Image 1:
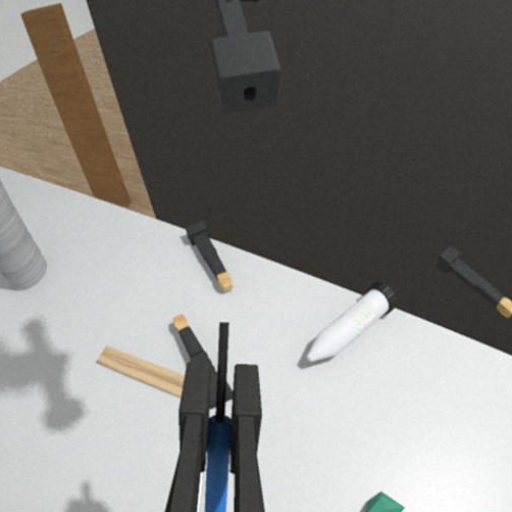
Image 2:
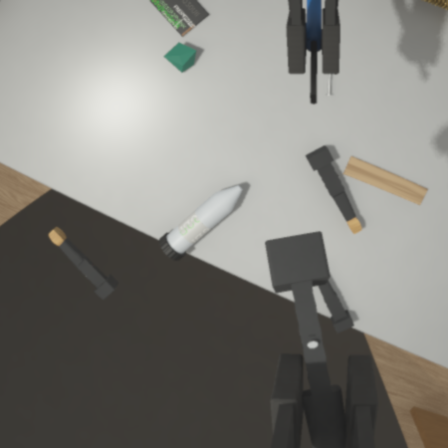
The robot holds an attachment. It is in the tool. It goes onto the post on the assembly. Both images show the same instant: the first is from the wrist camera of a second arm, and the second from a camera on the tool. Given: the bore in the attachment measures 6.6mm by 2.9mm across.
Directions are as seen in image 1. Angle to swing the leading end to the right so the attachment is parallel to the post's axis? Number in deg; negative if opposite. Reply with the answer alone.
-12

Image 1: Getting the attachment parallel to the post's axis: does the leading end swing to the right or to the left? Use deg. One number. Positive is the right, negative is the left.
-12

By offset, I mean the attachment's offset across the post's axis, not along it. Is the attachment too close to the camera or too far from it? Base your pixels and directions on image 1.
Too close

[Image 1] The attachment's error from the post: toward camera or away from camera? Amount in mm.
Toward camera, 13 mm.
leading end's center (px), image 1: (250, 93)
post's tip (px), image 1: (224, 322)
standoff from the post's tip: 53 mm

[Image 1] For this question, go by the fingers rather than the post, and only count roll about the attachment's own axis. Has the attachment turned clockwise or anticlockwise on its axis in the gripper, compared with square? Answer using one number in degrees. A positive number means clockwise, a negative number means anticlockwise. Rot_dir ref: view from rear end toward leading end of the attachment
+4
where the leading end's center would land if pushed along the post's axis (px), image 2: (298, 75)
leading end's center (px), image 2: (293, 243)

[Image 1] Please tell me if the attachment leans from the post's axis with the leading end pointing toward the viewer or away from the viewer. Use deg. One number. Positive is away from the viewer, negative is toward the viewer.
-1
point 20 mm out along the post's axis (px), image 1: (227, 240)
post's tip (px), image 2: (313, 99)

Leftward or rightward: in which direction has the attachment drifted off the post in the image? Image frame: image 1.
Rightward

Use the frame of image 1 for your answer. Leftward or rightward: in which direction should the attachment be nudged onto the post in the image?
Leftward
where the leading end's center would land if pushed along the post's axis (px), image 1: (245, 327)
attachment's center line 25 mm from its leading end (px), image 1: (229, 14)
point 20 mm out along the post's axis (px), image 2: (312, 152)
